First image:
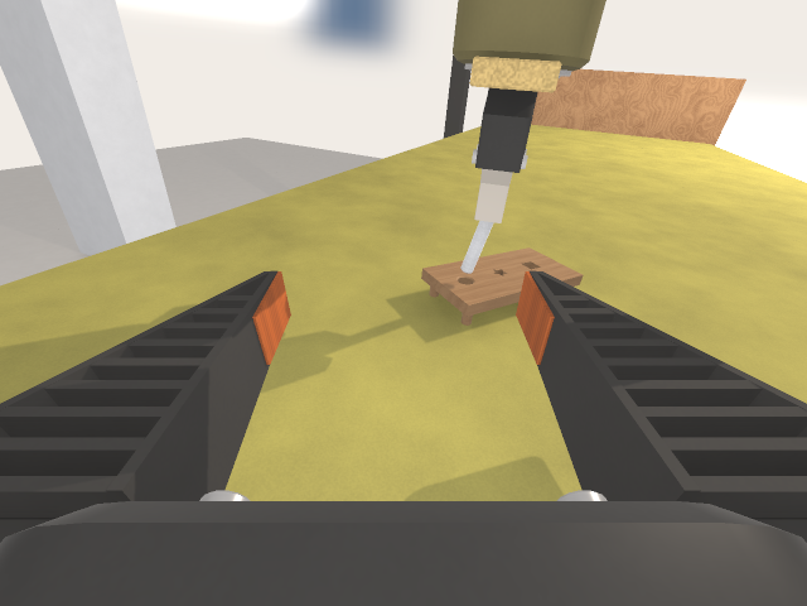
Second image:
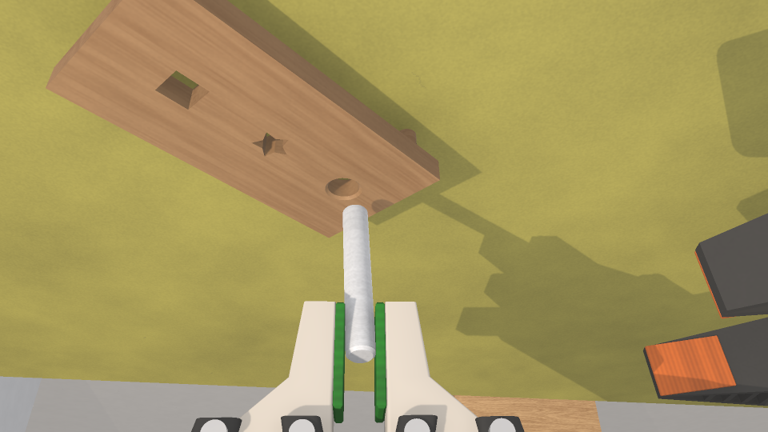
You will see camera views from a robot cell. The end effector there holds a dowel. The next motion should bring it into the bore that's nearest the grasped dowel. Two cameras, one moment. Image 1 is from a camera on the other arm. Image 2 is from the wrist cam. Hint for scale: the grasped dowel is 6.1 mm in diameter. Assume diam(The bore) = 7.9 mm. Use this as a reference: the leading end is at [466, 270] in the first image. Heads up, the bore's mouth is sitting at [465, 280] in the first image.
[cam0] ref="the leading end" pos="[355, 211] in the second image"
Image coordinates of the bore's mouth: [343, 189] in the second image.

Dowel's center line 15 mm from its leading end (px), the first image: [477, 243]
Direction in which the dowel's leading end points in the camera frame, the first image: [-0.25, 0.78, 0.58]
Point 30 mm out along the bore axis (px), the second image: [340, 298]
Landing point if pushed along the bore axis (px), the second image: [355, 190]
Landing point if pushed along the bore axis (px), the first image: [464, 282]

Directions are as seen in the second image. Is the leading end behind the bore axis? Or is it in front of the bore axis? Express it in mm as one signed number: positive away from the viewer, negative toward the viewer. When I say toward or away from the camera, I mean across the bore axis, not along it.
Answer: 0.2

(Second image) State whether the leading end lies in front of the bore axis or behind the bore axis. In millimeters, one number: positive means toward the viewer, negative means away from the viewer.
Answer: -0.2

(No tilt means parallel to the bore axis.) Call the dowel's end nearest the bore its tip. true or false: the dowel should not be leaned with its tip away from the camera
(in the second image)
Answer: true

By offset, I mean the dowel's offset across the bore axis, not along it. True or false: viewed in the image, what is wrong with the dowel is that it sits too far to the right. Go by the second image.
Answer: True

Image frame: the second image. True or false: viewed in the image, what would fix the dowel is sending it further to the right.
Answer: False

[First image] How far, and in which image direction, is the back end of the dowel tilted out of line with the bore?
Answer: 11° to the right

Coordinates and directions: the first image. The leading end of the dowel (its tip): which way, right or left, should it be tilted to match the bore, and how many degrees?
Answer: Right, 11°

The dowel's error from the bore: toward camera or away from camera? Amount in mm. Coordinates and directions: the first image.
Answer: Toward camera, 2.9 mm.

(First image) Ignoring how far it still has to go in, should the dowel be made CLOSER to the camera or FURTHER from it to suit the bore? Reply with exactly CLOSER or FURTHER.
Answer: FURTHER
